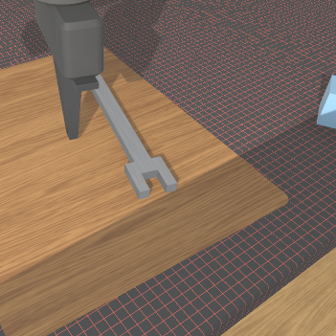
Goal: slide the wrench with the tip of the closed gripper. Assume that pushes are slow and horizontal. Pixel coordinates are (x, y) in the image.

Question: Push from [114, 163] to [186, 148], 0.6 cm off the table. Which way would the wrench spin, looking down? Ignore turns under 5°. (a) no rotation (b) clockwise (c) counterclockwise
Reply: c
